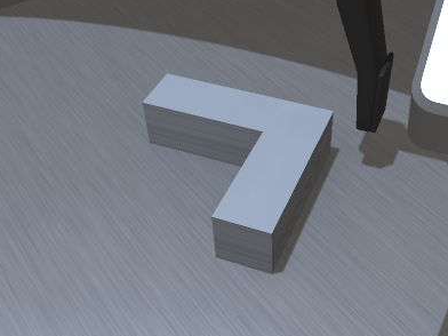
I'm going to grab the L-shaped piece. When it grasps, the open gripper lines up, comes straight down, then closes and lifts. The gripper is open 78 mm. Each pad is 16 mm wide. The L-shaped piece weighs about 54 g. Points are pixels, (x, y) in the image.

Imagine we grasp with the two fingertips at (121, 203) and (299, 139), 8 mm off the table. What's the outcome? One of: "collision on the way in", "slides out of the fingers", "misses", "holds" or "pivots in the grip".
collision on the way in
